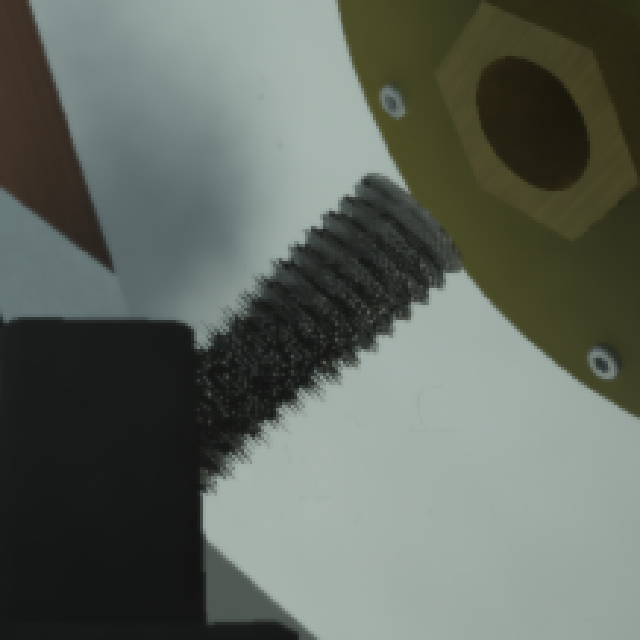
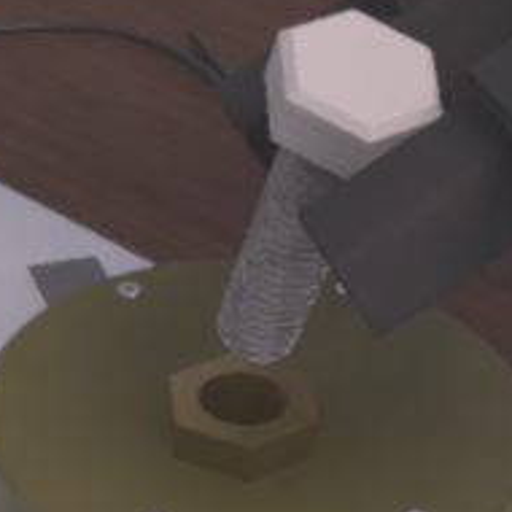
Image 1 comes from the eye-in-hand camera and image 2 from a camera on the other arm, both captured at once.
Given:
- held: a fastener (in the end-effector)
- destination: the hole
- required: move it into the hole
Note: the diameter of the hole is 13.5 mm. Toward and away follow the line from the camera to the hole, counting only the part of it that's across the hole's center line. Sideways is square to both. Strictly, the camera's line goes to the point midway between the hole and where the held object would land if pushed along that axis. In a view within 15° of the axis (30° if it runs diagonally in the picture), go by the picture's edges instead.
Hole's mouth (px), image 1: [530, 124]
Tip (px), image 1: [416, 219]
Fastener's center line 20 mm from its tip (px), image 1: [237, 383]
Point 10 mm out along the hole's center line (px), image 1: [453, 178]
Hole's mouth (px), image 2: [243, 398]
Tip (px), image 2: [256, 330]
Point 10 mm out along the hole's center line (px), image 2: [247, 342]
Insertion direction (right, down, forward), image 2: [-0.03, 0.82, 0.57]
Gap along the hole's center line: 14 mm
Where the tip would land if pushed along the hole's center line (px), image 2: [249, 408]
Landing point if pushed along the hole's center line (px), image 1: [523, 144]
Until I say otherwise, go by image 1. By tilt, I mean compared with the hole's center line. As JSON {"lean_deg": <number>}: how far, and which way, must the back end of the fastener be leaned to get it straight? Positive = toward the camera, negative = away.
{"lean_deg": 19.0}
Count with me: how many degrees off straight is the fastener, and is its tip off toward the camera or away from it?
19.0 degrees, toward the camera.
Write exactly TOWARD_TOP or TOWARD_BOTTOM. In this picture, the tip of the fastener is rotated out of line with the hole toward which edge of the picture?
TOWARD_TOP
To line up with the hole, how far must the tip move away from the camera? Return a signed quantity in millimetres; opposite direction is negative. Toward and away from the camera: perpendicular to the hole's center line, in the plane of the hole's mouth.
-2
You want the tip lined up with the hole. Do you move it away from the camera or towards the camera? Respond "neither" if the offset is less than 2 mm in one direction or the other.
Towards
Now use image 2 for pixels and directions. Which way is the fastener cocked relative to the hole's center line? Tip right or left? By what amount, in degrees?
Left, 10.8°
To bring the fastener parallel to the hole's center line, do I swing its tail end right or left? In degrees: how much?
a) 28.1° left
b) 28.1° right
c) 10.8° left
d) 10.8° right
c
